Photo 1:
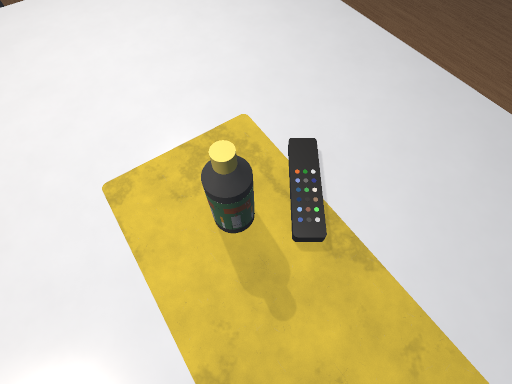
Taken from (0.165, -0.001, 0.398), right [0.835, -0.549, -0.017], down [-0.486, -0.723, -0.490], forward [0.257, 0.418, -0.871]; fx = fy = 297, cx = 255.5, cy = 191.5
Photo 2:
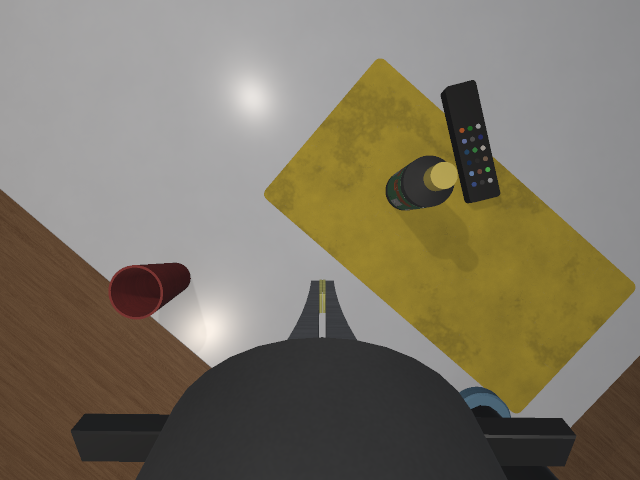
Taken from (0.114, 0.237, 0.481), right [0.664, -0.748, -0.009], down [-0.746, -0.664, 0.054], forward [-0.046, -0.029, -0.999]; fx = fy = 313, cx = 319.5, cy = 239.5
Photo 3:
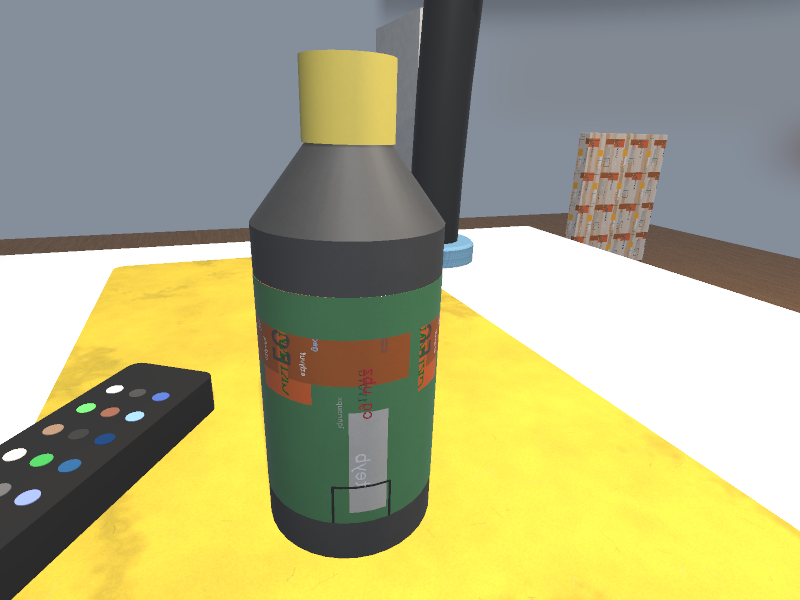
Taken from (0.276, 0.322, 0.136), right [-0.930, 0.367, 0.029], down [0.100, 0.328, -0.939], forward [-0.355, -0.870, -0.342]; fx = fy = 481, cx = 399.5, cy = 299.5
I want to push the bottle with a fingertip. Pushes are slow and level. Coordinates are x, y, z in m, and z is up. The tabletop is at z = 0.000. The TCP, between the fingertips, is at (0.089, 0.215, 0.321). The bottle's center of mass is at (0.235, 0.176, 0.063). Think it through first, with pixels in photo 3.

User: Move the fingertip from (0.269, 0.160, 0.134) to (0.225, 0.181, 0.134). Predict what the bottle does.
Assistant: Center of mass: (350, 346)
Path: (221, 127) to (383, 132)
The push is 0.134 m up, and the edge of the base is 0.030 m past the center of mass.
Tipping takes table friction over about 0.2, and most tables have more.
Answer: It starts to tip over.
